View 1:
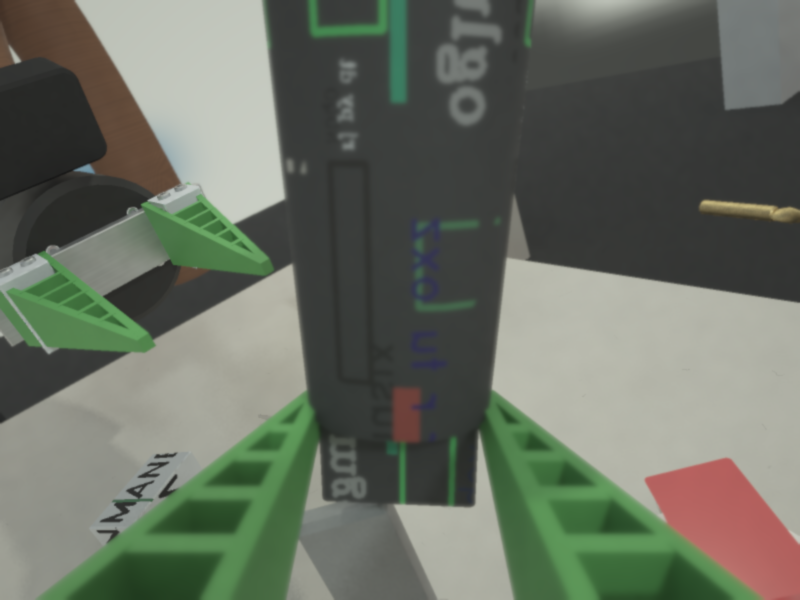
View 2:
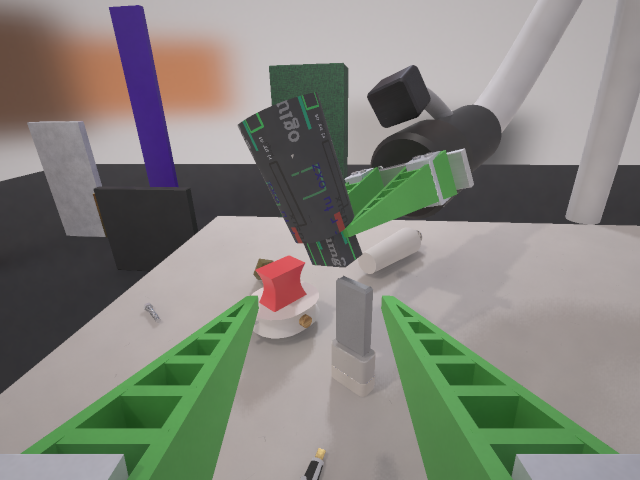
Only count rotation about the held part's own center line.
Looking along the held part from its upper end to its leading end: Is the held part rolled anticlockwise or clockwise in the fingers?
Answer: Clockwise
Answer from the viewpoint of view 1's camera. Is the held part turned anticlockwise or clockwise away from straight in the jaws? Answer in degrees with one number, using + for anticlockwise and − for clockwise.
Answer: -4
